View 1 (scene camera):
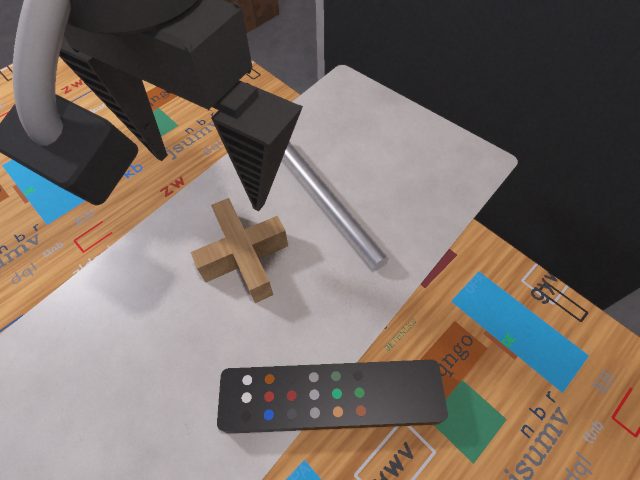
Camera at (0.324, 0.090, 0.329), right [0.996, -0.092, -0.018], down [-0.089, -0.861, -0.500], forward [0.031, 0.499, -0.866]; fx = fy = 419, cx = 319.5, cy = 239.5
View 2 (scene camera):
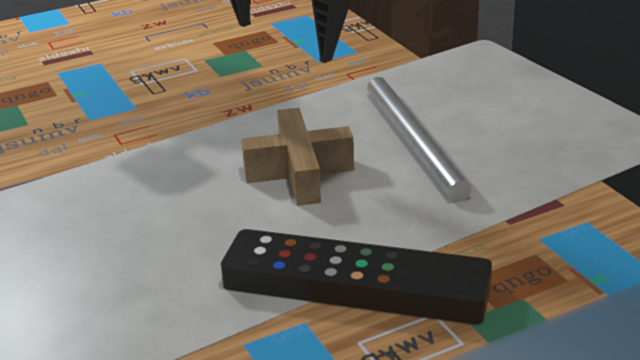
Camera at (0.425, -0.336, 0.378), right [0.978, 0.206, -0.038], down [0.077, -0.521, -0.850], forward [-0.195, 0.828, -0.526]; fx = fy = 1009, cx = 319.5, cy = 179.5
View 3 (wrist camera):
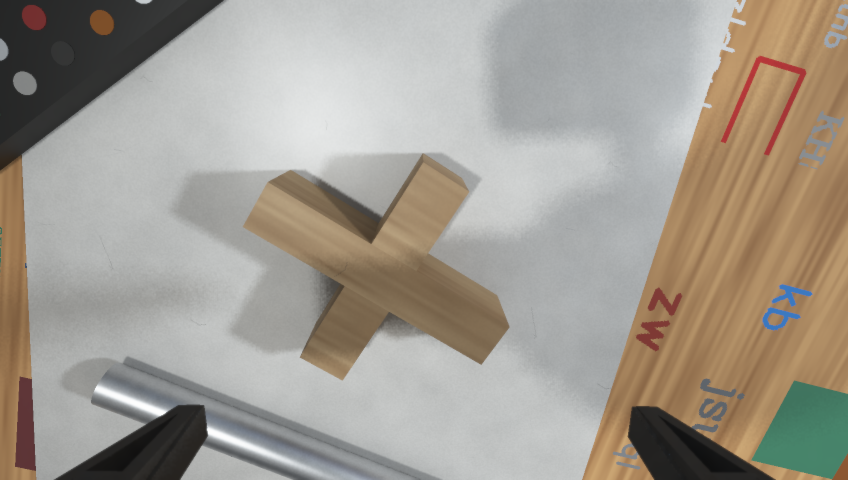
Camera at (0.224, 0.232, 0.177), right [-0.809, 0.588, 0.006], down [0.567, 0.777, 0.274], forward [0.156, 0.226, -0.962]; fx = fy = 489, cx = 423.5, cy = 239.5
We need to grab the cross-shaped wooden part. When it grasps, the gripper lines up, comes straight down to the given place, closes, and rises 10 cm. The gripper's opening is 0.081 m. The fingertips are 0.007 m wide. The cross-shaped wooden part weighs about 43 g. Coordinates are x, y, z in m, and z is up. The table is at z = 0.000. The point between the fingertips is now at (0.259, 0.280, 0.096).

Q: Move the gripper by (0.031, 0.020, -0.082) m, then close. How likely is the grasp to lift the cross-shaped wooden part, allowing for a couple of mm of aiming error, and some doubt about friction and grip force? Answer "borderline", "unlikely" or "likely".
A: unlikely

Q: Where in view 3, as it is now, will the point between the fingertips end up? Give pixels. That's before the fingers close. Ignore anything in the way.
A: (384, 361)

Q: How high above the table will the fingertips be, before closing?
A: 0.014 m
